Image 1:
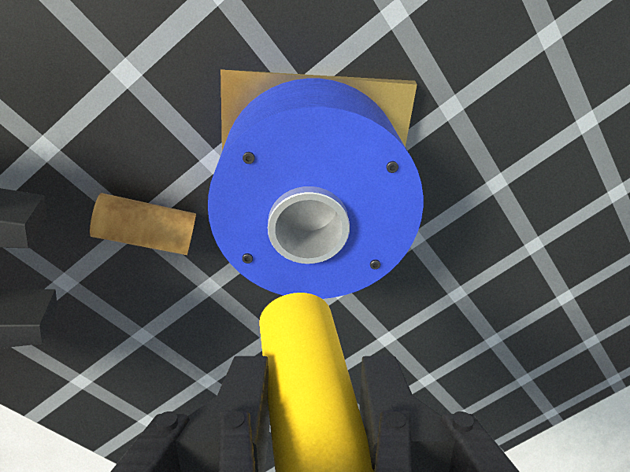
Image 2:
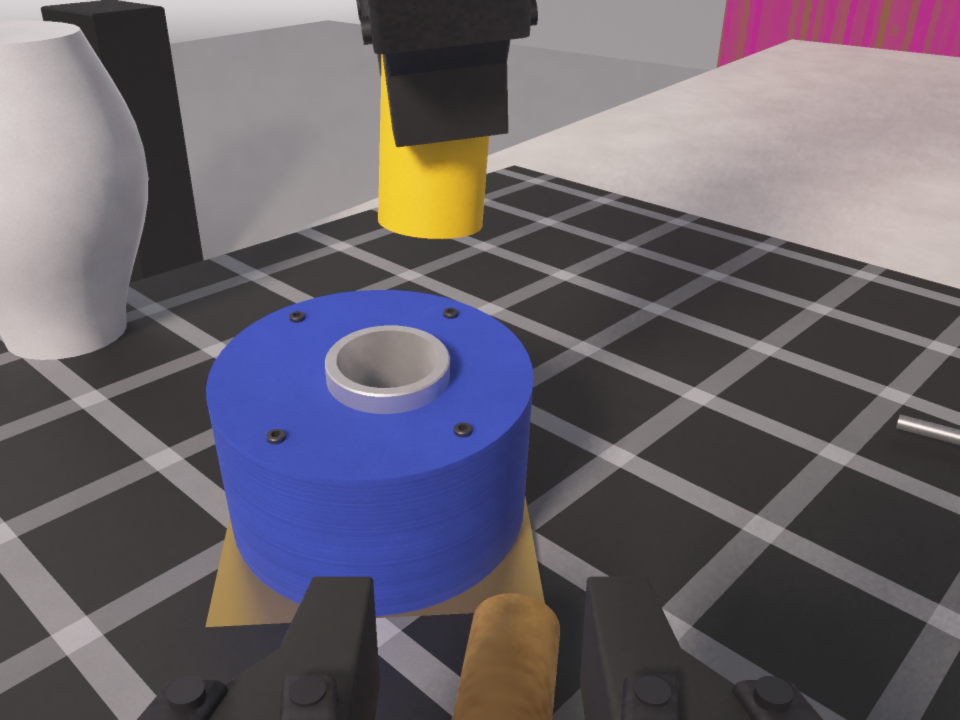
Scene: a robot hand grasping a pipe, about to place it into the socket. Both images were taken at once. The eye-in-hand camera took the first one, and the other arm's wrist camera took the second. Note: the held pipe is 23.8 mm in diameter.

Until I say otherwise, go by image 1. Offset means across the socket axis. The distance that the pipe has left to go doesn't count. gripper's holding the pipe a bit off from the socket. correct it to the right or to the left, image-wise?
to the right
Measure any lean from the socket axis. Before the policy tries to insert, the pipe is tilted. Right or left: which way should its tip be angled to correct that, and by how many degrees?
Right, 8 degrees
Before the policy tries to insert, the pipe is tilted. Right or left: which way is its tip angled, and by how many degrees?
Left, 8 degrees
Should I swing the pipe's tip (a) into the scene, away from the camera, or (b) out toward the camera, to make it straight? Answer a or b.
a
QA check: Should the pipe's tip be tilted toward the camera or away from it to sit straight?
The tip should be tilted 4° away from the camera.
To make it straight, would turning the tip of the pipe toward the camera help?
No
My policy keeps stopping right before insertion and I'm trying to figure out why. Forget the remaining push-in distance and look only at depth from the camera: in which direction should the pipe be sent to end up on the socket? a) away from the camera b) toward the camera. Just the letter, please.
b
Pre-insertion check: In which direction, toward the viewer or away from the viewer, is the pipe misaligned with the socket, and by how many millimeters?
Away from the viewer, 10.9 mm
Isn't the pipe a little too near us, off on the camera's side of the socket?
No
